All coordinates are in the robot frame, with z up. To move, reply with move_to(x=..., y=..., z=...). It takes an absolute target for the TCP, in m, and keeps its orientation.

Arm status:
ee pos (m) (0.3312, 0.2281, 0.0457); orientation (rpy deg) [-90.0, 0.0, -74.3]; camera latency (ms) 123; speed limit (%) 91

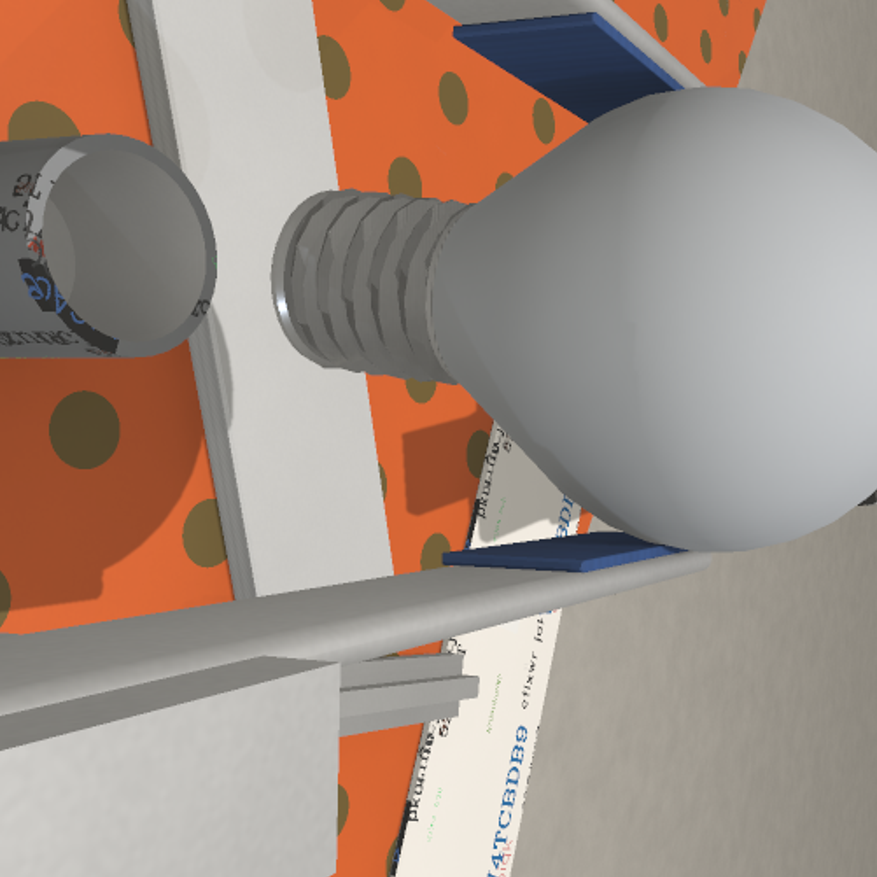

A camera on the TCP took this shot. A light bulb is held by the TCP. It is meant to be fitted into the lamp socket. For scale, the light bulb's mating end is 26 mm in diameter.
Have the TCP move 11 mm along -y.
move_to(x=0.3312, y=0.2171, z=0.0457)

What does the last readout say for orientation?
[-90.0, 0.0, -74.3]
